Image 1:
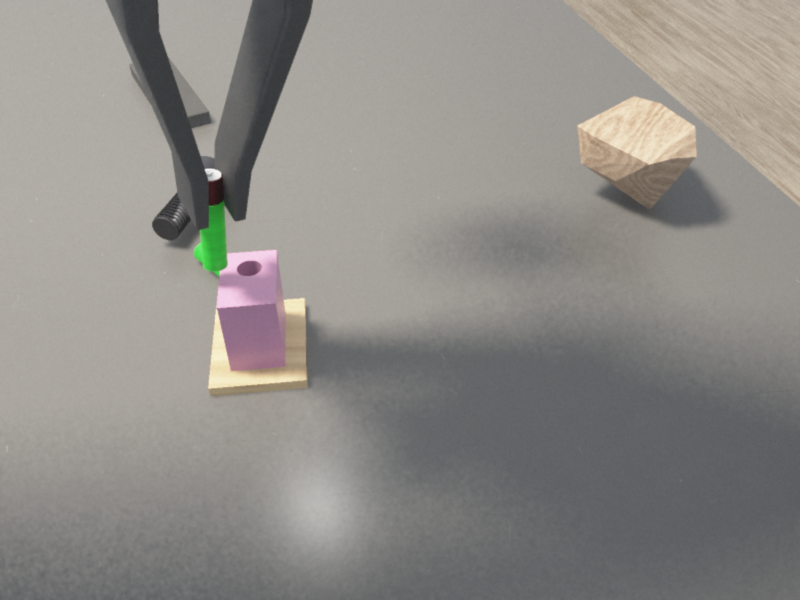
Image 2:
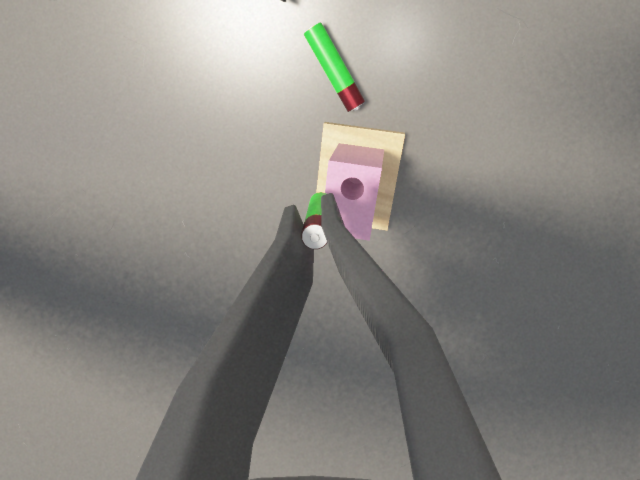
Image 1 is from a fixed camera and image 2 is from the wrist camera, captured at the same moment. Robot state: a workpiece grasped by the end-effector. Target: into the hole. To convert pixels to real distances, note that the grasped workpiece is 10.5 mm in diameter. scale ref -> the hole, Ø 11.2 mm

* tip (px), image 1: (215, 265)
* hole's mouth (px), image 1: (249, 268)
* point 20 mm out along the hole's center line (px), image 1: (242, 231)
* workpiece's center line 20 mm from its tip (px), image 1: (212, 226)
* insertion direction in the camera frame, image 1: [0.01, 0.75, 0.66]
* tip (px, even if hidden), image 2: (321, 202)
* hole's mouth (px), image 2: (352, 188)
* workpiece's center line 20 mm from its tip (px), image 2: (318, 216)
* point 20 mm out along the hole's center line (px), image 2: (347, 202)
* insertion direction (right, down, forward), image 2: [0.16, -0.41, 0.90]
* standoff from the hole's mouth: 8.0 mm
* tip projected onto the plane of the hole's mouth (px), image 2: (323, 197)
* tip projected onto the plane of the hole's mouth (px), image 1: (218, 279)
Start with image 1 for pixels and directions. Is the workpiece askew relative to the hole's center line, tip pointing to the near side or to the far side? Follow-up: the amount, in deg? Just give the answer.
2° to the near side
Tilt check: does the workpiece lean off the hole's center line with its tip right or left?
left
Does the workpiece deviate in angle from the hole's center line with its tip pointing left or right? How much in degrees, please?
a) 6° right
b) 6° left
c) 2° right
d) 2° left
b
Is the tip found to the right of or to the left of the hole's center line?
left
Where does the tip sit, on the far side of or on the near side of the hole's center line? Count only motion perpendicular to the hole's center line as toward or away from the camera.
near side
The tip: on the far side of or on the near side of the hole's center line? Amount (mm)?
4.1 mm to the near side
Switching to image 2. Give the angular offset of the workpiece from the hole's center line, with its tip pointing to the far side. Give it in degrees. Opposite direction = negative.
5
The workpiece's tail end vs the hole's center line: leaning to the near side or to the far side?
near side
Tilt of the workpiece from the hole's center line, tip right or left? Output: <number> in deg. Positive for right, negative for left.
-5
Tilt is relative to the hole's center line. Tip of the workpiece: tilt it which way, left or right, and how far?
5° to the right
